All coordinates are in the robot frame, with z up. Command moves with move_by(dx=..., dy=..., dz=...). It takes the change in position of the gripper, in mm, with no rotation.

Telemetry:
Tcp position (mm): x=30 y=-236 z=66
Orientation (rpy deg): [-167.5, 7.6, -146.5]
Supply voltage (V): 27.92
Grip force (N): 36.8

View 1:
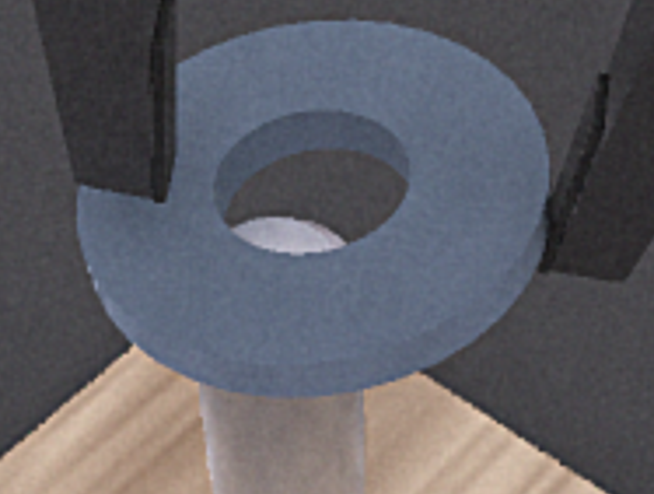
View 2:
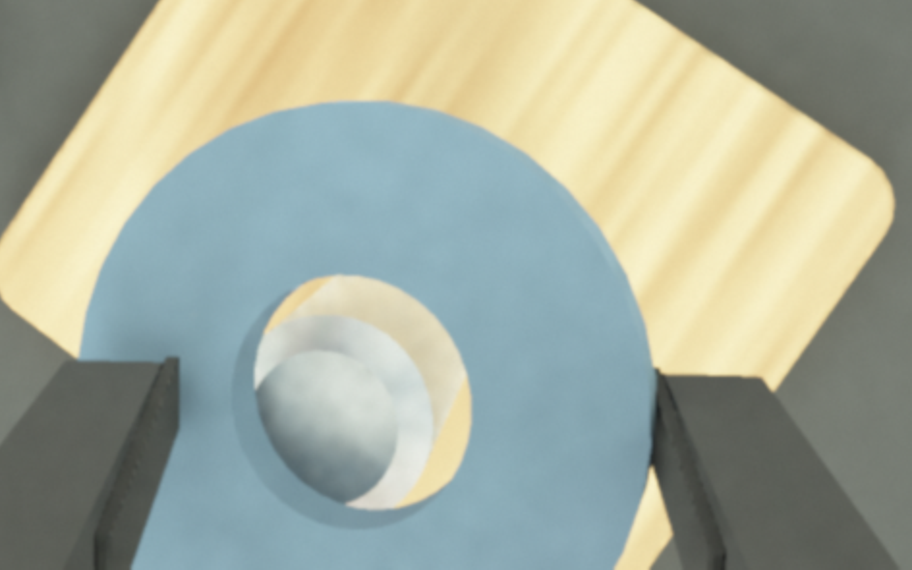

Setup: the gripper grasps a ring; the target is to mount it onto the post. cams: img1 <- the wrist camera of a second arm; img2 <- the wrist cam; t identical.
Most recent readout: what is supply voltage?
27.92 V
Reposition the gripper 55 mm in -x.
move_by(dx=-55, dy=0, dz=0)
